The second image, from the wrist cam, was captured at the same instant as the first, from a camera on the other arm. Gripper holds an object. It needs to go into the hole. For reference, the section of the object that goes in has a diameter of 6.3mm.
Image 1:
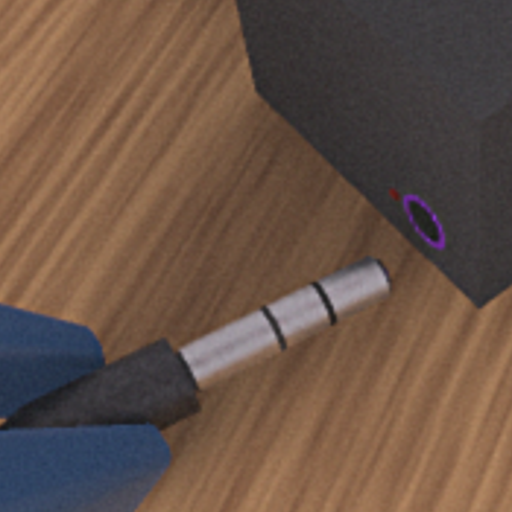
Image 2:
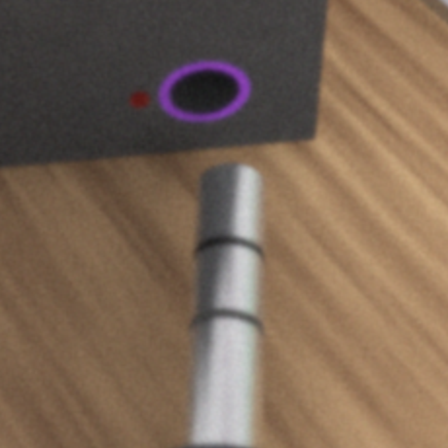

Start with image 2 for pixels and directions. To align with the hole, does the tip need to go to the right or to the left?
Left
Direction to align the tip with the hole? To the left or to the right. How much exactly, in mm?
1.3 mm left
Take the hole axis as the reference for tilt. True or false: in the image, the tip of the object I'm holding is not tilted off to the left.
True
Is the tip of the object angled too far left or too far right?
Too far right
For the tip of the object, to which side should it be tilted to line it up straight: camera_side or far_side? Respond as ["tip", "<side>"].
["tip", "camera_side"]
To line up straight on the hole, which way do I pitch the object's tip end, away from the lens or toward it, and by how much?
Toward the lens, 2°
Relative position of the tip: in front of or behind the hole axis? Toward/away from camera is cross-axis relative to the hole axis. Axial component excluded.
Behind
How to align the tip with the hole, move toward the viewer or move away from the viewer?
Toward
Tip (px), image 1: x=384, y=273
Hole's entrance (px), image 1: x=424, y=221
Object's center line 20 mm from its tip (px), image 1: x=251, y=339
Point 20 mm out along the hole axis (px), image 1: x=307, y=302
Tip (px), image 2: x=231, y=177
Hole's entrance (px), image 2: x=204, y=92
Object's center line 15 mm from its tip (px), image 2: x=226, y=313
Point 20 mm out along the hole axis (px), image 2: x=230, y=266
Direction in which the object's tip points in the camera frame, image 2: [0.09, -0.74, 0.66]
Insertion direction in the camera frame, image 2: [-0.07, -0.75, 0.65]
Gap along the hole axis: 8.6 mm
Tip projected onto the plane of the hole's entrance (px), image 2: x=220, y=107
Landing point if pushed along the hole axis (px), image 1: x=432, y=239
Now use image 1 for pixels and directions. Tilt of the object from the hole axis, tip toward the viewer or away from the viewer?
Toward
